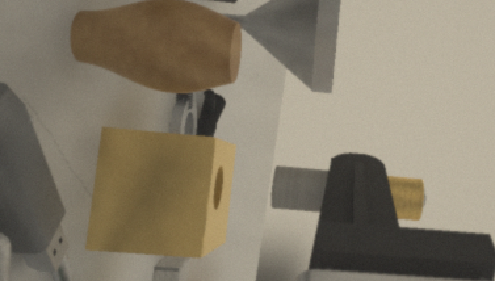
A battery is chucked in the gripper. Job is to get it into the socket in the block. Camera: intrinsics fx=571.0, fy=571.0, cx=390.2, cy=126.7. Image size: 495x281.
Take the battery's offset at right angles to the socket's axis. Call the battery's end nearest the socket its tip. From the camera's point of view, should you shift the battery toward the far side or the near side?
The far side
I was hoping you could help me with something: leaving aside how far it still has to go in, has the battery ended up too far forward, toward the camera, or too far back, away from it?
forward
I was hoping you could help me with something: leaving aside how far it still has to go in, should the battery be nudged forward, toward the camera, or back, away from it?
back
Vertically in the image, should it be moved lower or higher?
Lower
